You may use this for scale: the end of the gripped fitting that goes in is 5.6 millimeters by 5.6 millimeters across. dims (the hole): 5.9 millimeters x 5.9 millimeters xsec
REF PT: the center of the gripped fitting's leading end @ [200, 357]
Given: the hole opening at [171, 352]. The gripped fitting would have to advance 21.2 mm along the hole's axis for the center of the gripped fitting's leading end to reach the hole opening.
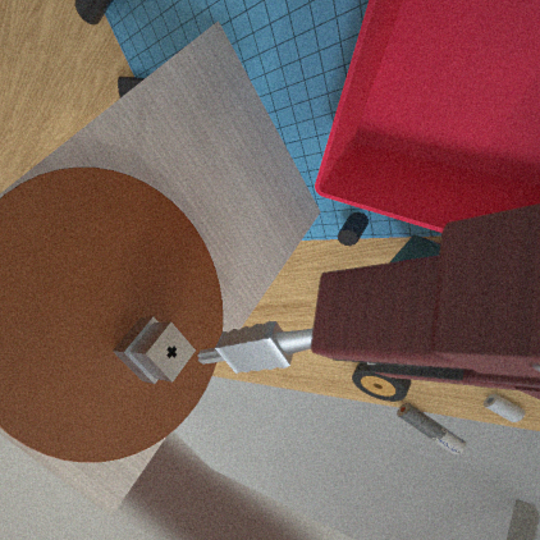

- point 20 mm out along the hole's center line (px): [200, 354]
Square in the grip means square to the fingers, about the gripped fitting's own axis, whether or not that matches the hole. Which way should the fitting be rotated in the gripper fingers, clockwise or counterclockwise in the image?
Counterclockwise
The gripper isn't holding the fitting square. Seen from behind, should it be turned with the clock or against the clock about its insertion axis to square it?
It should be turned against the clock.
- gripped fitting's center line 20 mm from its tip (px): [243, 350]
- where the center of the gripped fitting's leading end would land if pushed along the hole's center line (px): [170, 354]
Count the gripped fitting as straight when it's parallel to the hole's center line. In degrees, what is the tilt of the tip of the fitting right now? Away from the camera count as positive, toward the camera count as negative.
-9°
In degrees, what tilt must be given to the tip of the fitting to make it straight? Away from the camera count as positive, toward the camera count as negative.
+9°
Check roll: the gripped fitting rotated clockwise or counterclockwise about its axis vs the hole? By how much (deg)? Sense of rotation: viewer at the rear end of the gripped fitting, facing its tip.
Hard to tell from this view: probably between 16 degrees clockwise and 13 degrees counterclockwise. A closer look or another angle would help.
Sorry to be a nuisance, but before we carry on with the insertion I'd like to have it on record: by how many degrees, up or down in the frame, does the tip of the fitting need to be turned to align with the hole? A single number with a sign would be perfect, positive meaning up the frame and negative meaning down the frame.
+12°
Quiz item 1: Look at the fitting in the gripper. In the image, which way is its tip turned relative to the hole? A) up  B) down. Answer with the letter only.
B
